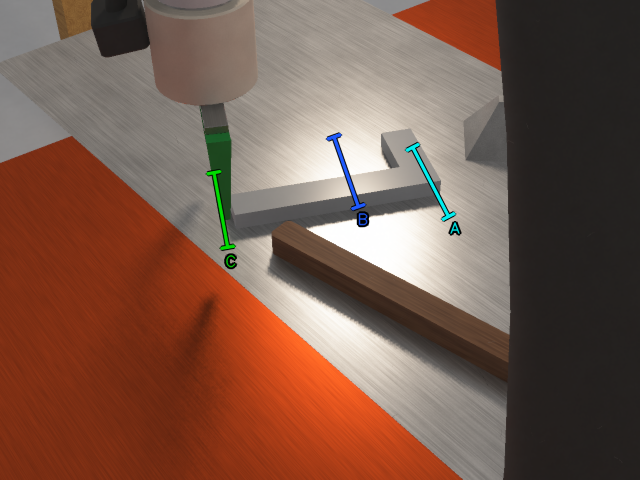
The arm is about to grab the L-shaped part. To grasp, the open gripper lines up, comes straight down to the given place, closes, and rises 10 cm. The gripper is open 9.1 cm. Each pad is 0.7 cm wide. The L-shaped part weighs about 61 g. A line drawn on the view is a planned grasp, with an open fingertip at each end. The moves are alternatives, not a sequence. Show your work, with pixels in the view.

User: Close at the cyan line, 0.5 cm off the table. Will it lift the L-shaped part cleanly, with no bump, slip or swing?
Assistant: Open fingertips: (412, 147) and (448, 216)
Way in: a finger hits the L-shaped part at (415, 137).
Answer: No.

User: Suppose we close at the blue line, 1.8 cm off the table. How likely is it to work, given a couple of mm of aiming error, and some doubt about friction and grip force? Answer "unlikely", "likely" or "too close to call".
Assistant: Open fingertips: (333, 136) and (358, 206)
Way in: clear.
Between the pads: nothing. They close 0.5 cm short of it.
Answer: unlikely
